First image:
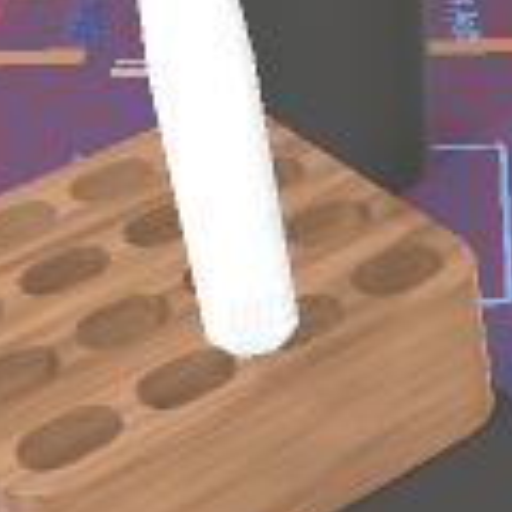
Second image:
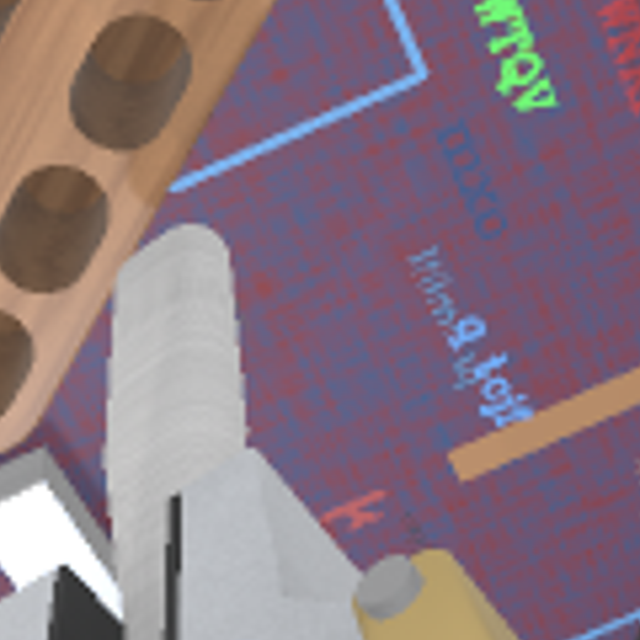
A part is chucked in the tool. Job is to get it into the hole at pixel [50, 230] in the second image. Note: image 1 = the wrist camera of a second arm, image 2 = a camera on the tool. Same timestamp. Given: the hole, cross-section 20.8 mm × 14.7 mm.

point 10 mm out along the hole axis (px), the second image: [42, 255]
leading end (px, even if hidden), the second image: [172, 262]
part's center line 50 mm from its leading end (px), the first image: [206, 95]
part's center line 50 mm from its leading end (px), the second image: [175, 424]
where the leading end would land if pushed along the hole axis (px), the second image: [175, 232]
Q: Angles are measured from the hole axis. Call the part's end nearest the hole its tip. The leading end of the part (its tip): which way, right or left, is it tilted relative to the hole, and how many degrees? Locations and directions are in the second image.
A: Left, 3°
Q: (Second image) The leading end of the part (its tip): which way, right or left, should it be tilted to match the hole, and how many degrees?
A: Right, 3°
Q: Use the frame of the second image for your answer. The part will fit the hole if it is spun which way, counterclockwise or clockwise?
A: counterclockwise
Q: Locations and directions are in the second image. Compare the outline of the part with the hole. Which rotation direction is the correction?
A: Counterclockwise
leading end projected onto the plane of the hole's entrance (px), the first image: [268, 394]
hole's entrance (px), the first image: [187, 377]
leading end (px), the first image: [255, 344]
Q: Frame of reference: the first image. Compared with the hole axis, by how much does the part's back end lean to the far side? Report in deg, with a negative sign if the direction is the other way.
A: -2
